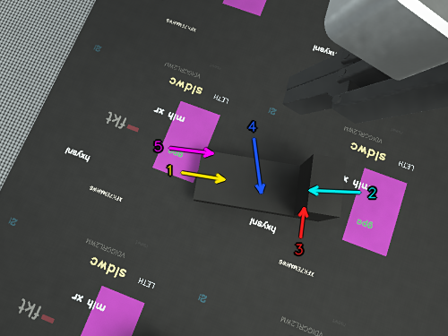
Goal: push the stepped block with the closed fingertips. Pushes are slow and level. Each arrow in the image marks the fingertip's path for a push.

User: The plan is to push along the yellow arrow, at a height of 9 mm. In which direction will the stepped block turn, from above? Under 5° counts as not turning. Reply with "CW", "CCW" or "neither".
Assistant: neither
